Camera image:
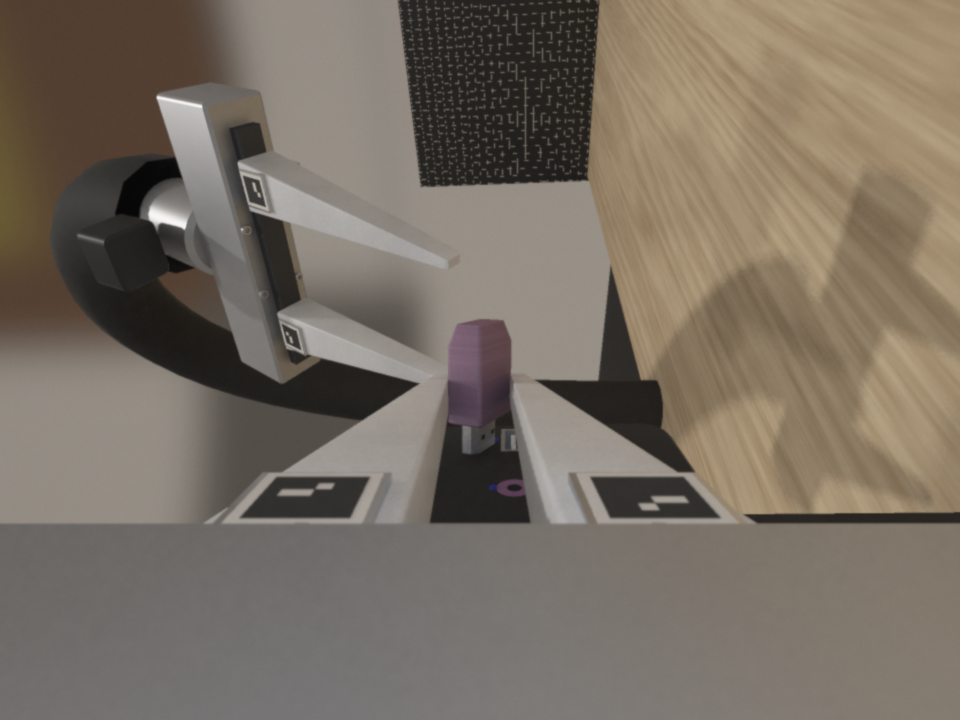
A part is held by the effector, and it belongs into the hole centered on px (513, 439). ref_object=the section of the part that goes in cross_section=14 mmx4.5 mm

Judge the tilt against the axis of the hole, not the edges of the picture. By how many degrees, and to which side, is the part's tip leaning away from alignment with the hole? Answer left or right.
1.9 degrees, left
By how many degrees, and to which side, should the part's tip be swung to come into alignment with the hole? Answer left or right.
1.9 degrees, right
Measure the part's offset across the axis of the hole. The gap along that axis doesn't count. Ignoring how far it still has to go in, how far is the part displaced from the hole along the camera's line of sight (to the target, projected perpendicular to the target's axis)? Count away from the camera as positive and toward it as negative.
-8.7 mm
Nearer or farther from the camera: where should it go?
farther
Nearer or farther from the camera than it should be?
nearer
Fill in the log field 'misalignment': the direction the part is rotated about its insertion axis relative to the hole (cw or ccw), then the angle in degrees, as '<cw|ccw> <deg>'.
cw 23.8
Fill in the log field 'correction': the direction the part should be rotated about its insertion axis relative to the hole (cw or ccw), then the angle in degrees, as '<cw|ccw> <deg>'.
ccw 23.8
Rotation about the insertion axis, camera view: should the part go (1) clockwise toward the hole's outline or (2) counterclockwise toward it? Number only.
2
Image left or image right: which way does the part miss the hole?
Image left
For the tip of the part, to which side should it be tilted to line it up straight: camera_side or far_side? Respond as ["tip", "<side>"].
["tip", "far_side"]
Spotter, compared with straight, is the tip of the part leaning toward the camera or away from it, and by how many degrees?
Toward the camera, 5.0°
